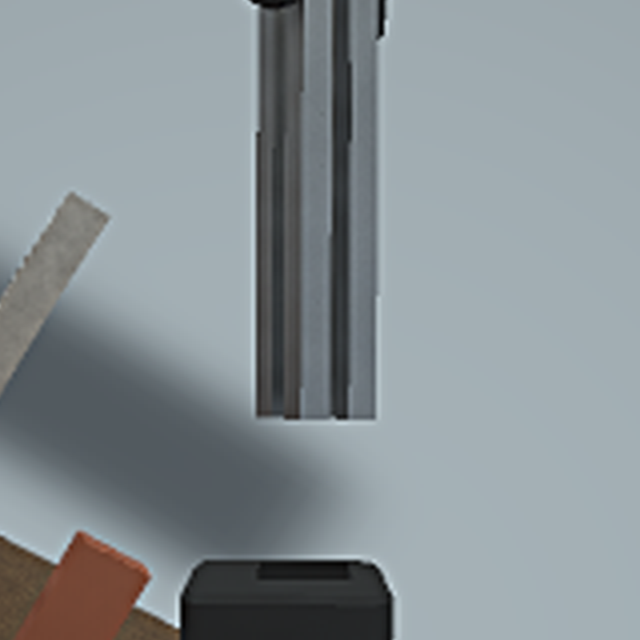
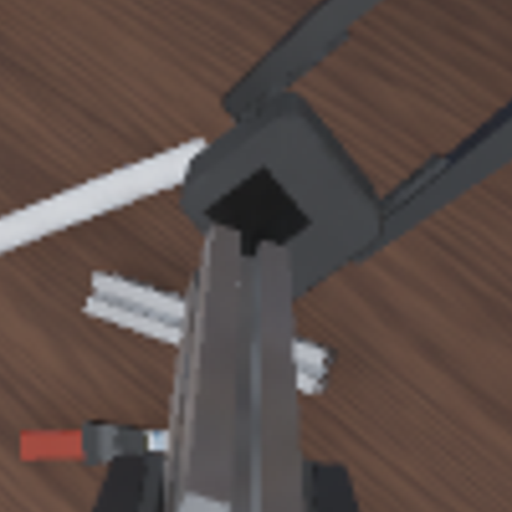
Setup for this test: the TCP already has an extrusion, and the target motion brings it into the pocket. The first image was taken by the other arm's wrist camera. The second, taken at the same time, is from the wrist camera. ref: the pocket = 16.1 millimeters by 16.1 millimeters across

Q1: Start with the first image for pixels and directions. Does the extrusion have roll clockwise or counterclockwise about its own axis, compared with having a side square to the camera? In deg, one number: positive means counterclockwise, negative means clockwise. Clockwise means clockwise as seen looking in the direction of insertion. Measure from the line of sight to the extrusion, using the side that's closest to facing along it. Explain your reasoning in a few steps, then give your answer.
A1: Across its leading end, its midline runs from (277, 418) to (350, 417)
Square to the camera, that would run from (271, 417) to (357, 418)
So it's rolled about 33° counterclockwise
Answer: 33
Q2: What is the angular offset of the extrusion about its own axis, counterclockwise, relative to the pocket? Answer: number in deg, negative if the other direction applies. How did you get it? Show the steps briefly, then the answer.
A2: Across its leading end, its midline runs from (277, 418) to (350, 417)
Matched to the pocket, that would run from (271, 417) to (357, 418)
So it's rolled about 31° counterclockwise
Answer: 31
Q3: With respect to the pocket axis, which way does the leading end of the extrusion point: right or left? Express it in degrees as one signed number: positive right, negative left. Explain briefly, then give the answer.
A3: Leading end at (314, 418)
50 mm back along its center line: (316, 137)
If it were straight, that would be at (316, 137)
The difference has a component of 0.0 px left
At about 5.84 px/mm, that's 0.0 / 5.84 = 0.0 mm
Its back end leans asin(0.0 / 50) = 0° that way
Answer: 0
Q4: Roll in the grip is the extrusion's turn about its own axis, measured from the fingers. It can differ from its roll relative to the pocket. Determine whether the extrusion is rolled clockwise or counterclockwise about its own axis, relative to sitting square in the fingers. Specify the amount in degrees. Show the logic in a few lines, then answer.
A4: Across its leading end, its midline runs from (277, 418) to (350, 417)
Square in the fingers, that would run from (285, 419) to (341, 417)
So it's rolled about 18° clockwise
Answer: clockwise, 18 degrees
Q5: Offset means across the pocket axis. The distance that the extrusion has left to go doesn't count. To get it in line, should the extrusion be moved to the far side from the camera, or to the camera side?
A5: To the camera side, 3.6 mm.
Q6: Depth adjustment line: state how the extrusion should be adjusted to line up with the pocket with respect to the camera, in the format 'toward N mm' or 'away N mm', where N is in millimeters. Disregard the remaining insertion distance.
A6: toward 3.6 mm
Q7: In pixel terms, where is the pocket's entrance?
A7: (304, 570)
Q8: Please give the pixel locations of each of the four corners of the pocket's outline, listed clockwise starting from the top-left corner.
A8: (259, 561), (348, 562), (353, 580), (256, 579)
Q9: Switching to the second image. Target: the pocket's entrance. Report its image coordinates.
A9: (257, 217)
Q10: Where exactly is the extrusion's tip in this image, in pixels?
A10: (237, 270)
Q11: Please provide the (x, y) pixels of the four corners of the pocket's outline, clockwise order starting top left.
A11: (202, 211), (264, 165), (312, 223), (251, 267)
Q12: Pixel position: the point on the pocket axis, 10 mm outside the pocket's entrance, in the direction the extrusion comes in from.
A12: (257, 234)
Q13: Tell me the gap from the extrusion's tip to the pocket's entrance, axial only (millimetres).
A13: 26.4 mm
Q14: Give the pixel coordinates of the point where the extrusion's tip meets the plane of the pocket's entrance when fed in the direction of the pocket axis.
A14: (239, 222)
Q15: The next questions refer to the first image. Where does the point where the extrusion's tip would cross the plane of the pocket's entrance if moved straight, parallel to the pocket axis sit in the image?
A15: (312, 567)
